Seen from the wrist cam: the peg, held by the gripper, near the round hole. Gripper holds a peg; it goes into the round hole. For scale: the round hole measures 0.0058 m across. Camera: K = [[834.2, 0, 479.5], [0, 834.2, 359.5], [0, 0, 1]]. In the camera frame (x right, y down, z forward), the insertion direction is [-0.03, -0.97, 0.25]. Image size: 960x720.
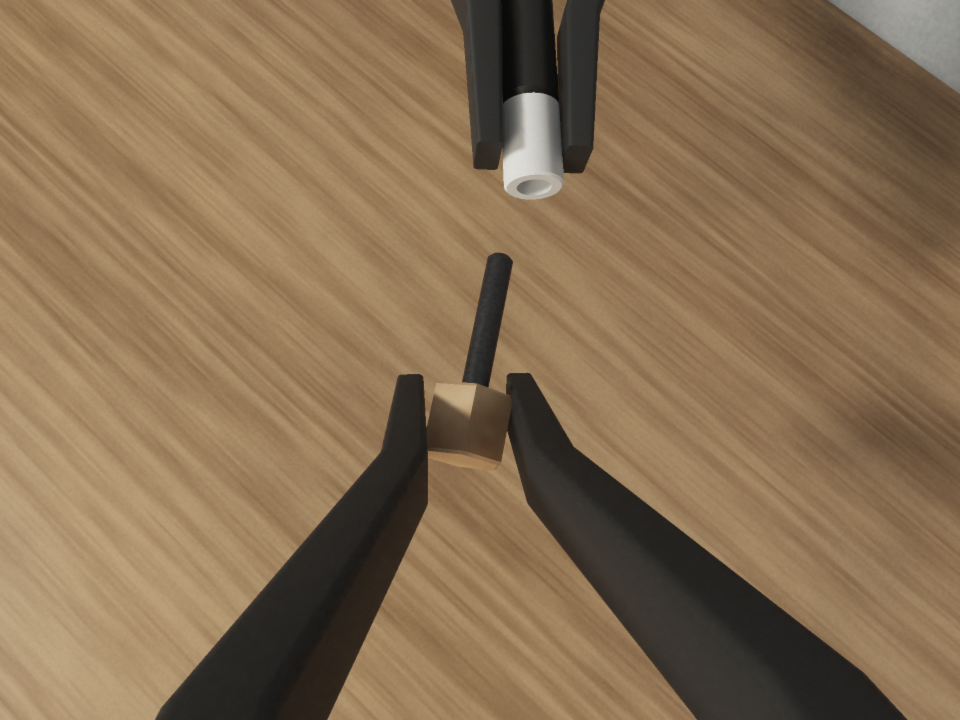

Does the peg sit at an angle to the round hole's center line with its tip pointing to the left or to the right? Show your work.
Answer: Tip at [501, 256]
30 mm back along its center line: [464, 436]
If it were straight, that would be at [508, 440]
The difference has a component of 43.1 px to the left
At about 6.56 px/mm, that's 43.1 / 6.56 = 6.6 mm
Its rear end leans asin(6.6 / 30) = 13° that way, so its tip points to the right
So: right
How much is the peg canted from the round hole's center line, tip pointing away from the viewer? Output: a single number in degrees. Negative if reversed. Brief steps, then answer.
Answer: If it were straight, the peg would be seen about 69° from end-on
It's seen about 67° from end-on
Its rear end leans 69 - 67 = 2° toward the viewer, so its tip points away from the viewer
So: 2
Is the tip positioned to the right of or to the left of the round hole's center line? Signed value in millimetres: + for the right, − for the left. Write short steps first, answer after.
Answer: Tip at [501, 256], round hole at [534, 187]
Gap along the axis ≈ 11.4 mm
Pushed straight in, it lands at [498, 191]
Its miss has a component of 35.9 px to the left
Scale that way ≈ 6.09 px/mm
Offset = 35.9 / 6.09 = 5.9 mm
So: -5.9
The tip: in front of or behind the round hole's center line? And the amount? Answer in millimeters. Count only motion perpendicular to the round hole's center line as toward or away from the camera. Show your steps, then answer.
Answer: Tip at [501, 256], round hole at [534, 187]
Gap along the axis ≈ 11.4 mm
Pushed straight in, it lands at [498, 191]
Its miss has a component of 1.9 px away from the viewer
Scale that way ≈ 2.71 px/mm
Offset = 1.9 / 2.71 = 0.7 mm
So: 0.7 mm behind
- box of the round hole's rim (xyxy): [516, 179, 551, 195]
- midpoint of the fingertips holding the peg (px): [464, 400]
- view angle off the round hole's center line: 64°
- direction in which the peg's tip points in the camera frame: [0.19, -0.94, 0.27]
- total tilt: 13°
